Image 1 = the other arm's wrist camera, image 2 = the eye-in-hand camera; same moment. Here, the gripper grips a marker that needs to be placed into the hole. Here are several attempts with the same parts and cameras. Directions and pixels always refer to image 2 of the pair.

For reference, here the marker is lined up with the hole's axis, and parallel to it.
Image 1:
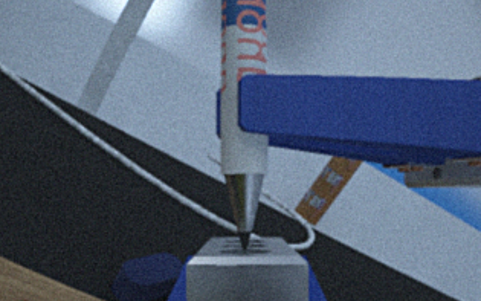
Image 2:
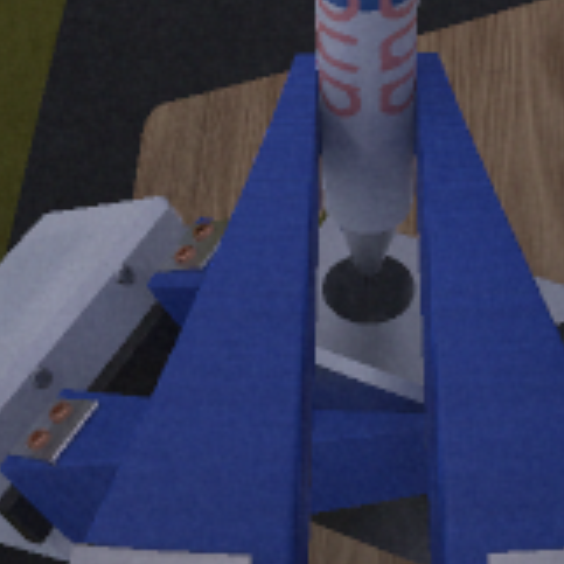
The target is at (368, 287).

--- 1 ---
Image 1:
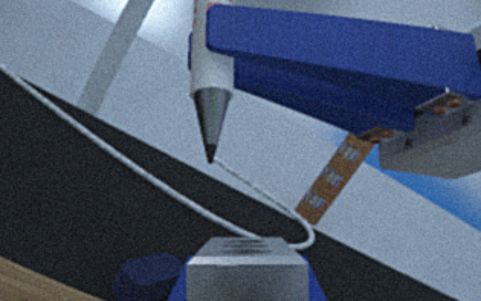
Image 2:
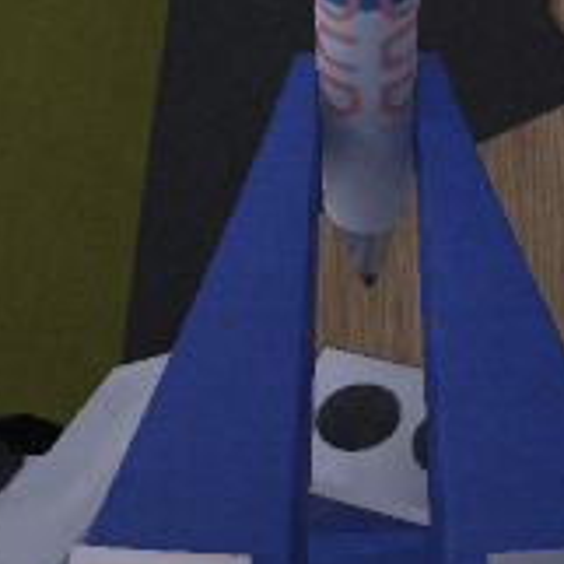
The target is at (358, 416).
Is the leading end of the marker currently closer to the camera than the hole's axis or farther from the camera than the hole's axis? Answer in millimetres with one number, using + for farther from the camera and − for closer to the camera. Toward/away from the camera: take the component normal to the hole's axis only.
6.4
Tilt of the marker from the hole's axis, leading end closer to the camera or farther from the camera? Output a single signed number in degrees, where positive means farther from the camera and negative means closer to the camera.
7.4
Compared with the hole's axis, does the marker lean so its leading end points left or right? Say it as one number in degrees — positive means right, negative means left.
-9.1
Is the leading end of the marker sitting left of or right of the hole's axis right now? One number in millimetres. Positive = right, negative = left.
8.5
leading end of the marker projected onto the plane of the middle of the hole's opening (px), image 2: (395, 378)
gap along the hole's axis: 26.4 mm

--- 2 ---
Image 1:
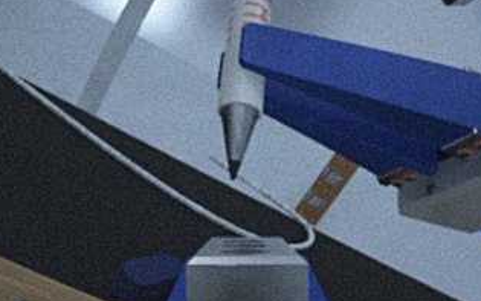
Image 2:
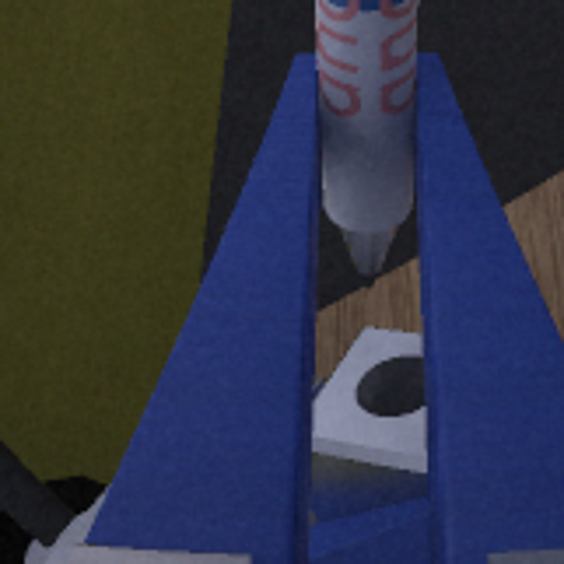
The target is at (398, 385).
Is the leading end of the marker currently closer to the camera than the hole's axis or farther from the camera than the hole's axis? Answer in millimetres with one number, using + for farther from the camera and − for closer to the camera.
3.7
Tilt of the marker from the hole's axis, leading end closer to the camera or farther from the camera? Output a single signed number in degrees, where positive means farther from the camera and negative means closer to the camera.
16.0
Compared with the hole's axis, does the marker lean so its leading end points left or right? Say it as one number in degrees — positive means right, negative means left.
-11.2
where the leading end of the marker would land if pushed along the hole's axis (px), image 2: (398, 371)
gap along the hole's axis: 21.2 mm

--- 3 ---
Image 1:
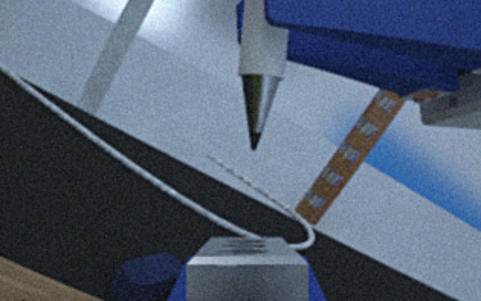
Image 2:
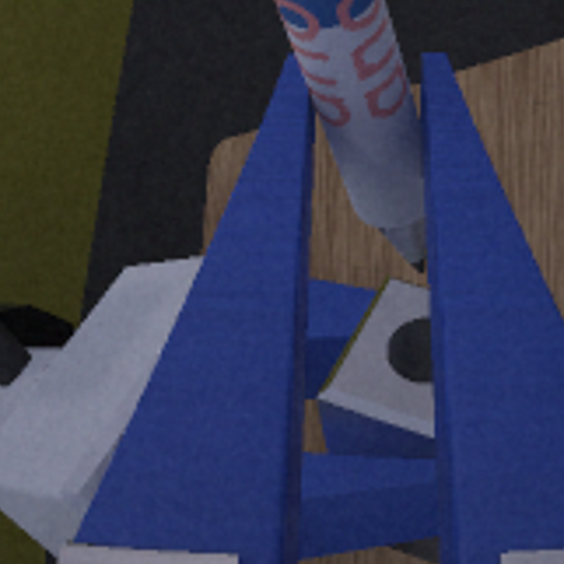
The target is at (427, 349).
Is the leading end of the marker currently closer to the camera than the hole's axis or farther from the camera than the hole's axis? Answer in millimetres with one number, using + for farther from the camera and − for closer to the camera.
-3.0
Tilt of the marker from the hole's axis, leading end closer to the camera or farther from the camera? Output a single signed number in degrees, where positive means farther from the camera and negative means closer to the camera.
2.5
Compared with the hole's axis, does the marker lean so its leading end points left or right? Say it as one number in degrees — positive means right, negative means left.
8.4
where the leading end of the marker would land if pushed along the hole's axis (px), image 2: (427, 362)
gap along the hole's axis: 30.0 mm

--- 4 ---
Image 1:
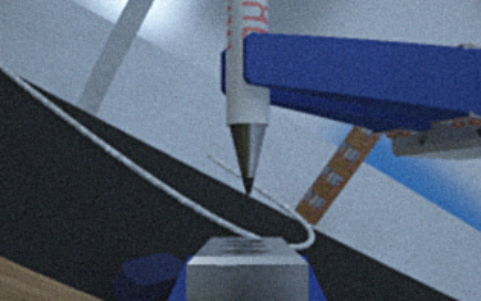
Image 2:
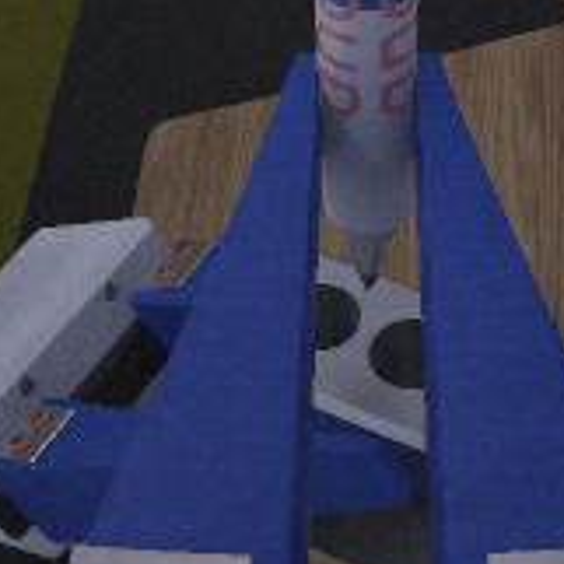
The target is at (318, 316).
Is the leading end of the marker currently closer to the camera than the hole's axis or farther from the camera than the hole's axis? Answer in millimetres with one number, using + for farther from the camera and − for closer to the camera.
-6.5
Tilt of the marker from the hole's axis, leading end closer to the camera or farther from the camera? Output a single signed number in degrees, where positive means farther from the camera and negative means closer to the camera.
0.0
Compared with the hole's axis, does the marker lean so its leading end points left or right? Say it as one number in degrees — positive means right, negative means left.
0.0
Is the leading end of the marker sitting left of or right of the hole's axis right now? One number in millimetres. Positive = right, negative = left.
9.1
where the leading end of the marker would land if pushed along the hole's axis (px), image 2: (368, 342)
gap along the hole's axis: 16.9 mm
